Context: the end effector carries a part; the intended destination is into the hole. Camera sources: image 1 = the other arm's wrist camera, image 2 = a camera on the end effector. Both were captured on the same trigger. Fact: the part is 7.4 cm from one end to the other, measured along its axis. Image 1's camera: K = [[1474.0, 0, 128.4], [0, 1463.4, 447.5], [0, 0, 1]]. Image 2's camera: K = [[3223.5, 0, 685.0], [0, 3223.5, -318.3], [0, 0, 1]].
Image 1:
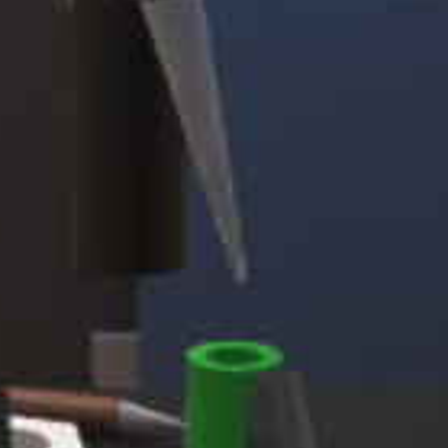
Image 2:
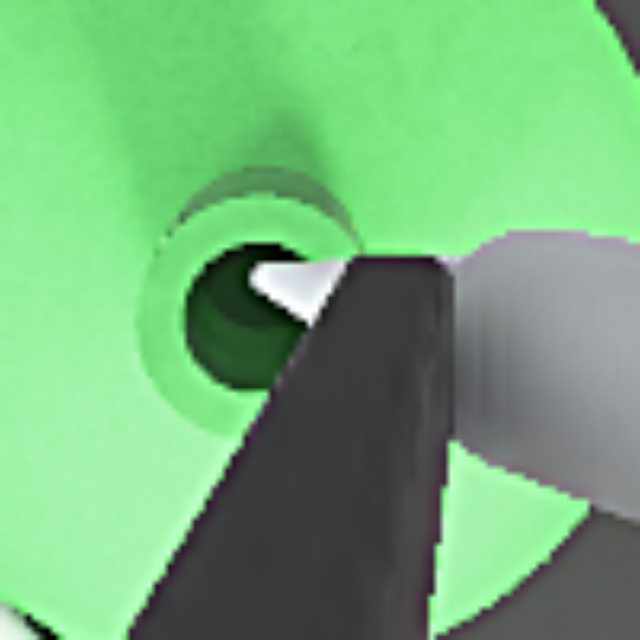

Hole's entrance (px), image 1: [234, 355]
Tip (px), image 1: [242, 280]
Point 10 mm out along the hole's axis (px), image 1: [236, 280]
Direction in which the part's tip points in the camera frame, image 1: [0.26, 0.86, 0.43]
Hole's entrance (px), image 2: [258, 317]
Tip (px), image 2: [266, 277]
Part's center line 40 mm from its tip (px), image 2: [566, 357]
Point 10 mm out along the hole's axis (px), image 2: [256, 336]
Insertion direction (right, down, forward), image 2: [-0.12, 0.11, 0.99]
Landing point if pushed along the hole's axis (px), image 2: [268, 261]
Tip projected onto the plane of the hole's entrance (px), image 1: [239, 362]
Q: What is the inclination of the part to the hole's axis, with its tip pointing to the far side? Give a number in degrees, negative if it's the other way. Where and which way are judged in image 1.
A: 7
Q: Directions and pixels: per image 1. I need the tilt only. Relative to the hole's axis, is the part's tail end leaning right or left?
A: Left
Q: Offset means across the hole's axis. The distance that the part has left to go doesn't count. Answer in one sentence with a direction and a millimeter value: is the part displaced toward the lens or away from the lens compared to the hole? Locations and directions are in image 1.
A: It is displaced 3 mm toward the lens.
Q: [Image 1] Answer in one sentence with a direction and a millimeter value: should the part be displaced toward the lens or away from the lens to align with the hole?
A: It should be displaced 3 mm away from the lens.
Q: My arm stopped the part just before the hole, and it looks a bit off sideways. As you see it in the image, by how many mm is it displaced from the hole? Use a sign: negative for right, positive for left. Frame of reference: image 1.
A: -1 mm
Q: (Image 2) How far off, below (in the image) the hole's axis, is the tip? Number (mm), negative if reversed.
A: -3
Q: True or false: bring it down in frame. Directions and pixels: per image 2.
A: True
